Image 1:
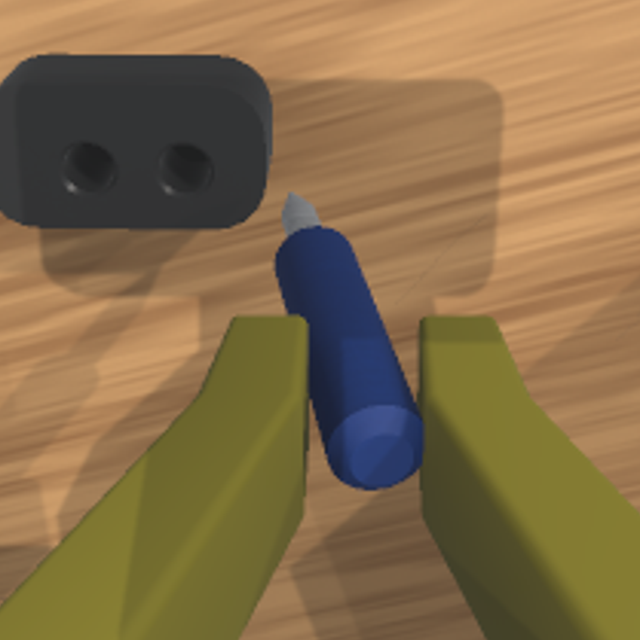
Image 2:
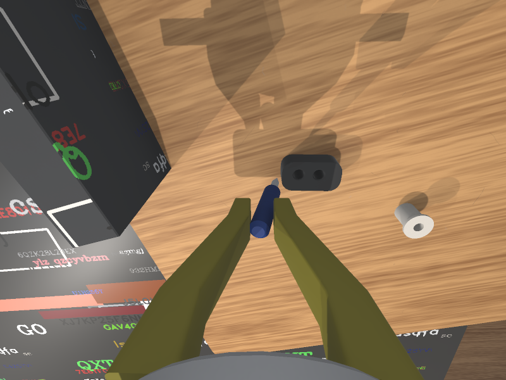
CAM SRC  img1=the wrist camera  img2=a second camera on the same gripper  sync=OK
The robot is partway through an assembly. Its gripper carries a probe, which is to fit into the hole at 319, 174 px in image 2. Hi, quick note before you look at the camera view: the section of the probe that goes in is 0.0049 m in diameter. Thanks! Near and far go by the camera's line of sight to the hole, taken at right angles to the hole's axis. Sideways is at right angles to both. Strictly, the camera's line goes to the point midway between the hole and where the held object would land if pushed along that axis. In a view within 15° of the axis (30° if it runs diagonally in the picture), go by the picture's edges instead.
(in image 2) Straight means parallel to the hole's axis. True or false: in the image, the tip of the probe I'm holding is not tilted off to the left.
True
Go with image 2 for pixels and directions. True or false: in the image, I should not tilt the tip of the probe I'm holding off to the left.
False
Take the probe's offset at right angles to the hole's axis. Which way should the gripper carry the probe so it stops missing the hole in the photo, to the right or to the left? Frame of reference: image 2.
It should carry it to the right.
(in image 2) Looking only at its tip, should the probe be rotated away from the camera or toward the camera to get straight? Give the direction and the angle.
Toward the camera, 6°
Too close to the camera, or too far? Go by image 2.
Too close.
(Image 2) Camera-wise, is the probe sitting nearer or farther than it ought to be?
nearer
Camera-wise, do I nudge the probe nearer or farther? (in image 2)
farther
